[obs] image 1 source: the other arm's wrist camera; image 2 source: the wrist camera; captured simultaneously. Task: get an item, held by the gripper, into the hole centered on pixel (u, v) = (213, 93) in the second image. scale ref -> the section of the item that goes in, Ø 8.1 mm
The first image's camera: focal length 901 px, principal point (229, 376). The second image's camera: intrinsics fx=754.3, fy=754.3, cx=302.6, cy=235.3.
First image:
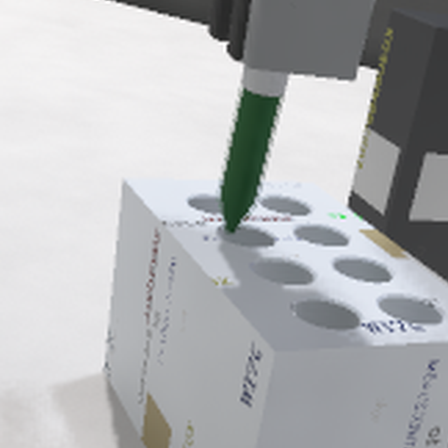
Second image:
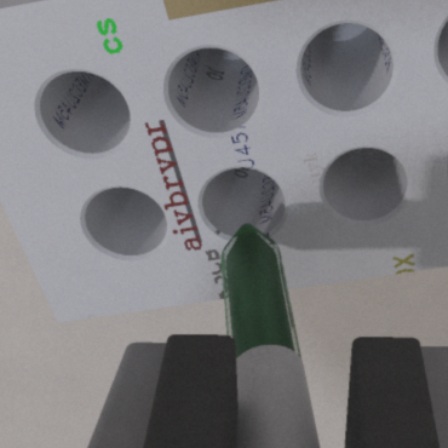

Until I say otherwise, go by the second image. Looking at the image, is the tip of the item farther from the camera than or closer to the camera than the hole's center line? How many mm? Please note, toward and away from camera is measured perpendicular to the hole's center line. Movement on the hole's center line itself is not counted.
19 mm farther
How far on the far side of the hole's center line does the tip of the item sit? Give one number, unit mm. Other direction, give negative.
+19
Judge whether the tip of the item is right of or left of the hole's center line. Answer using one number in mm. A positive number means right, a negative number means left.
+7
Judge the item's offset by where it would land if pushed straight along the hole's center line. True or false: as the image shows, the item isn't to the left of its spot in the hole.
True
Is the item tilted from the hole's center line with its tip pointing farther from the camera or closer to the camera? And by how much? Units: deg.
3° farther
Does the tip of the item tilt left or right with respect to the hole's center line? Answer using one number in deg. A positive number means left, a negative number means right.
+7
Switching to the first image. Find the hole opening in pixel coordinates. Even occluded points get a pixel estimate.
(321, 234)
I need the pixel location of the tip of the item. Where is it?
(229, 233)
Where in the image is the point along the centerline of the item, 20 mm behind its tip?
(251, 137)
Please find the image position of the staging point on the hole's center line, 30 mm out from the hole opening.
(353, 86)
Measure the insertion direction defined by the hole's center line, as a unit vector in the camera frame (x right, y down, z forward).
[-0.15, 0.86, 0.49]
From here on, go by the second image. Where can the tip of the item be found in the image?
(246, 229)
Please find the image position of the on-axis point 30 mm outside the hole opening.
(181, 223)
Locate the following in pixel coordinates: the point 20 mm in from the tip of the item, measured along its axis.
(259, 318)
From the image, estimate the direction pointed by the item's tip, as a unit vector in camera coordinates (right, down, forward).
[-0.14, -0.54, 0.83]
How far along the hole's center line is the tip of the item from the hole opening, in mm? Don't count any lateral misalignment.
0 mm
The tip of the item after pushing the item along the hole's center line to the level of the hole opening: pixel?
(247, 228)
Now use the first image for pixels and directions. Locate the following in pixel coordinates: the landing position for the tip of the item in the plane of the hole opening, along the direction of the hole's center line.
(229, 234)
